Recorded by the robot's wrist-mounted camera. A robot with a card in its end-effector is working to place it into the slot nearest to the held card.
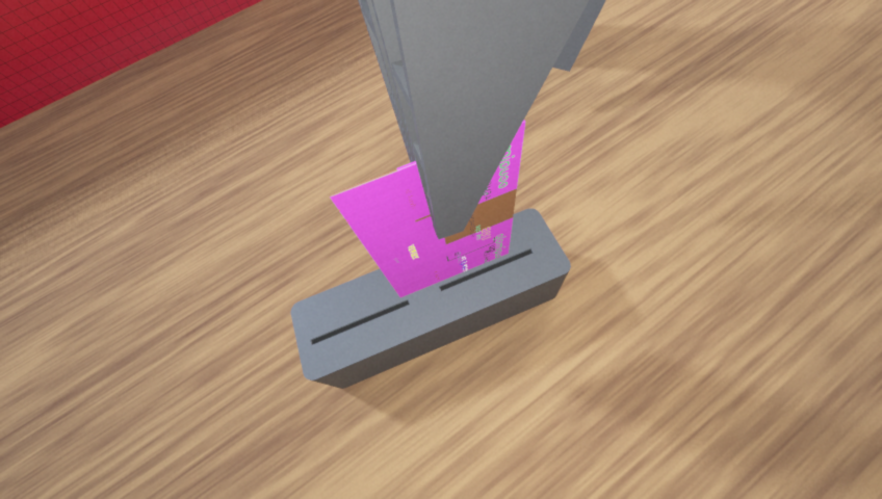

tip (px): (454, 274)
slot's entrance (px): (486, 269)
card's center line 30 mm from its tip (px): (448, 247)
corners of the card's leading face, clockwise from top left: (402, 295), (504, 253), (505, 254), (403, 296)
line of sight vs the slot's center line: 22 degrees
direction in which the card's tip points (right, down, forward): [0.10, 0.42, 0.90]
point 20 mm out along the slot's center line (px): (486, 254)
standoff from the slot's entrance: 33 mm
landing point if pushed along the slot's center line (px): (459, 297)
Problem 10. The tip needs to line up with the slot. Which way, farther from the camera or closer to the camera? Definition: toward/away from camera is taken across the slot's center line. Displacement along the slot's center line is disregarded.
farther
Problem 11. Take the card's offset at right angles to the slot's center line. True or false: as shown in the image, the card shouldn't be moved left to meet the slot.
True
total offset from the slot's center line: 22 mm
